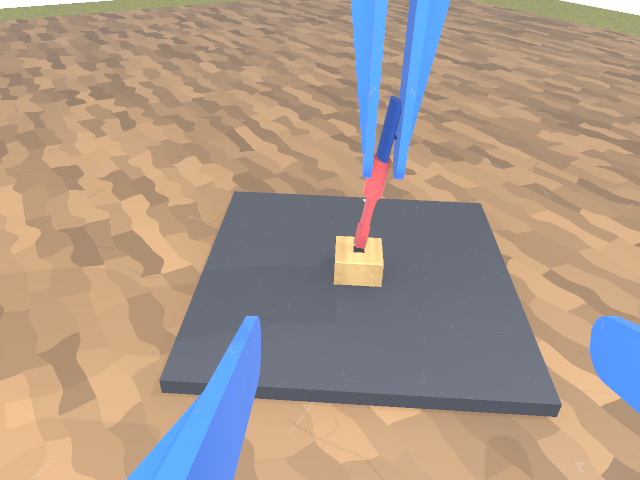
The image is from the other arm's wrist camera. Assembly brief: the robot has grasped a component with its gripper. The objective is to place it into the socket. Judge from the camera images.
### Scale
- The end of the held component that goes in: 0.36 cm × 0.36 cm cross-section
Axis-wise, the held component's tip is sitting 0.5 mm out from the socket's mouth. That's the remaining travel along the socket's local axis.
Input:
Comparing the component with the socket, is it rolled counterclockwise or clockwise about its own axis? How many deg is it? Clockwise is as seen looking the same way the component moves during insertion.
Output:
Hard to tell from this view: somewhere between 9° clockwise and 34° counterclockwise. A closer look or another angle would help.

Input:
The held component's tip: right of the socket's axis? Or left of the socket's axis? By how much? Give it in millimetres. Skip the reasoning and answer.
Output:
0 mm

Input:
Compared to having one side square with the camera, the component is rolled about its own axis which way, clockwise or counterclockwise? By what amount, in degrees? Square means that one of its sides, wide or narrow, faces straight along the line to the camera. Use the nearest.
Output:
Unclear from this view: somewhere between 10° clockwise and 32° counterclockwise. A closer look or another angle would help.

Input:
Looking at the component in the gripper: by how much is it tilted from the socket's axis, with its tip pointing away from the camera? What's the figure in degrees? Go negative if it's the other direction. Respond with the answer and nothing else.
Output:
-5

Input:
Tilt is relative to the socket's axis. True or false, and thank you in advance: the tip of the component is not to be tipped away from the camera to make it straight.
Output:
False

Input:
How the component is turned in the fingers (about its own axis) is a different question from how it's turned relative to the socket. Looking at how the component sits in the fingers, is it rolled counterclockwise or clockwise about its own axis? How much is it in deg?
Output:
Unclear from this view: somewhere between 16° clockwise and 26° counterclockwise. A closer look or another angle would help.

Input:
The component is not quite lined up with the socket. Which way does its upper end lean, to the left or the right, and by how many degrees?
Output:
To the right, 9°

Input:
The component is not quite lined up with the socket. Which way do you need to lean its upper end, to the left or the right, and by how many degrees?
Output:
To the left, 9°

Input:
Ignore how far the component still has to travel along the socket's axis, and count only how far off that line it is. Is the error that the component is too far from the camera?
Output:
Yes

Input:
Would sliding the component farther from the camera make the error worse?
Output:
Yes
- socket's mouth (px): [359, 249]
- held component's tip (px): [359, 245]
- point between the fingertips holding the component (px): [381, 175]
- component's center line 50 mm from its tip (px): [392, 117]
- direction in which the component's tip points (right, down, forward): [-0.18, 0.85, 0.49]
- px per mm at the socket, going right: 2.7
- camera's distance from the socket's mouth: 19.8 cm
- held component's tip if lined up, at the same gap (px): [359, 248]
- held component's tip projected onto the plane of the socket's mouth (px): [358, 246]
